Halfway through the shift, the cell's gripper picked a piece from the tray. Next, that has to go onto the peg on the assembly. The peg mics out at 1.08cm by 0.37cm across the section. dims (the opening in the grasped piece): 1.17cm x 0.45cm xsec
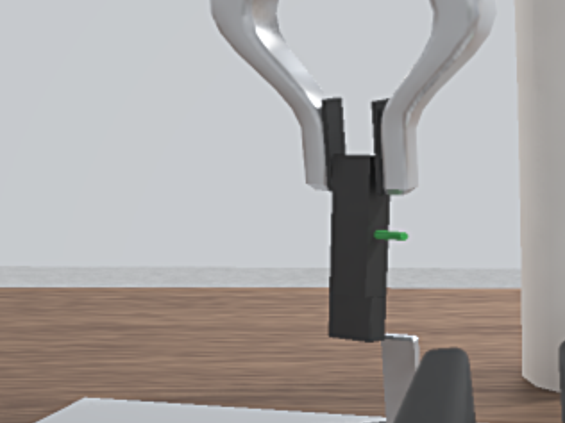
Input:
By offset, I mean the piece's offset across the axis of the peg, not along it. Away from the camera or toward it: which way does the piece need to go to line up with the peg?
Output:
away

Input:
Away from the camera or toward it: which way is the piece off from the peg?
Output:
toward

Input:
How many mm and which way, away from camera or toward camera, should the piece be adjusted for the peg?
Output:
4 mm away from the camera.

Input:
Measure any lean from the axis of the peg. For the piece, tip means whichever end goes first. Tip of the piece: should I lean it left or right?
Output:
Right.

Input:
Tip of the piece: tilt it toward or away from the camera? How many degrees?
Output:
Away, 11°

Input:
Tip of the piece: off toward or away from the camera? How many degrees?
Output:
Toward, 11°

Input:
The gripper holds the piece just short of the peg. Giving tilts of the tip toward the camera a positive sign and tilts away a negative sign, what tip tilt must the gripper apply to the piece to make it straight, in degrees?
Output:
-11°

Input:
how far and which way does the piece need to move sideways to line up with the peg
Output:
13 mm right
